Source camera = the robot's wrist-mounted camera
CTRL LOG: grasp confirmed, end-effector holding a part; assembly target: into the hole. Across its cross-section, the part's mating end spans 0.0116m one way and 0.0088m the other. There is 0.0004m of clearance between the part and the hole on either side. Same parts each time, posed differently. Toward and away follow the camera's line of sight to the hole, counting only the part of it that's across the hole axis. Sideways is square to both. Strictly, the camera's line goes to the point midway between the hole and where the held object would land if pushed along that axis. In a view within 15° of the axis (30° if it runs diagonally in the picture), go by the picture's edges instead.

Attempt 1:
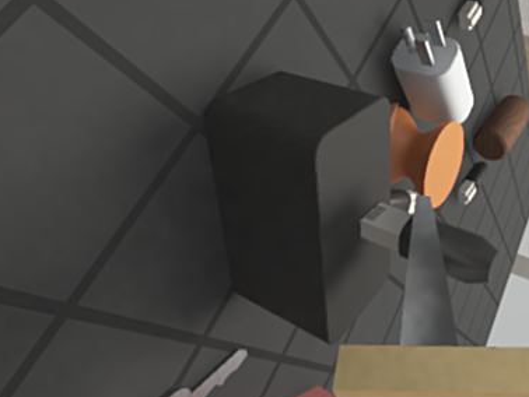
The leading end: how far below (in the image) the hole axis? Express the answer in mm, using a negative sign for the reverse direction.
0.0

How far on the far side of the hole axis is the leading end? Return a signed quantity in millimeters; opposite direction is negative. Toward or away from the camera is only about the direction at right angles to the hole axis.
0.0

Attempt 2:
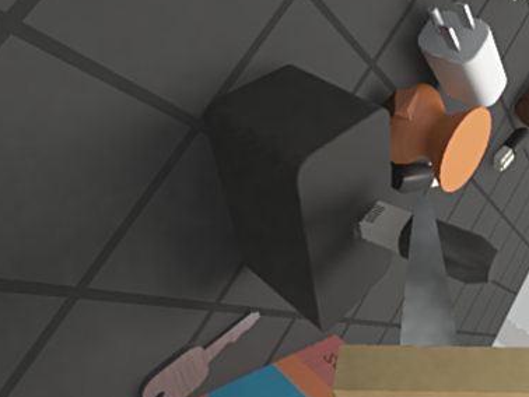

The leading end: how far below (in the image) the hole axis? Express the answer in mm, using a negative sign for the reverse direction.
-1.4

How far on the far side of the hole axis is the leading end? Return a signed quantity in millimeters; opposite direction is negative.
-1.0

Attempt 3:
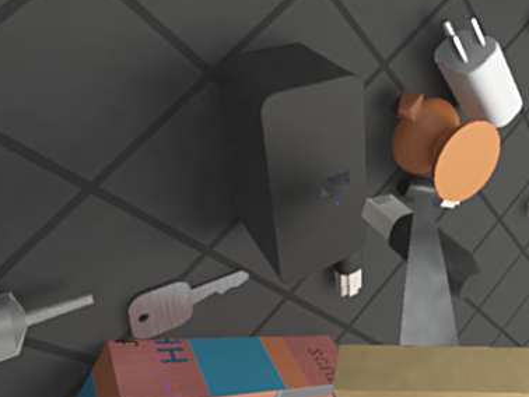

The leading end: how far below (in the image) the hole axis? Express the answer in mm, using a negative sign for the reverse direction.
-4.2

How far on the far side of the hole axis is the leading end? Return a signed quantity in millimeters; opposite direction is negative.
1.7

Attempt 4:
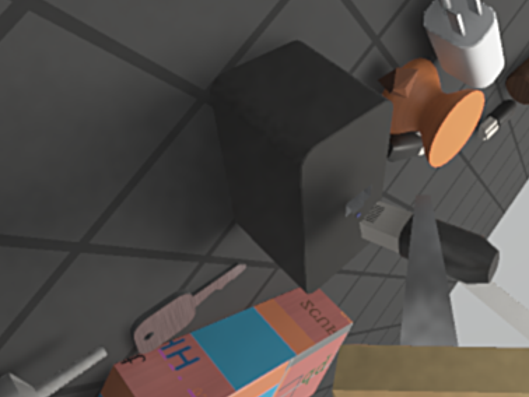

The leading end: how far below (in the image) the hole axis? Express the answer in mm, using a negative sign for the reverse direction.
2.4

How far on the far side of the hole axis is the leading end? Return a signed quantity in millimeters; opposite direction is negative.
-4.6

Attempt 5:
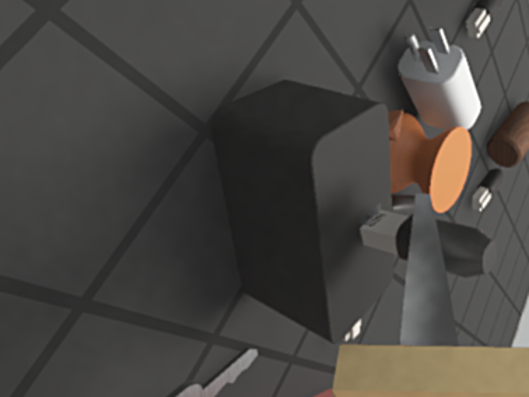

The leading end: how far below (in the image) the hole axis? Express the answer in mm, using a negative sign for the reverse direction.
1.7

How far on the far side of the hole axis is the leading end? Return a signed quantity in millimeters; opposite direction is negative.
-1.4
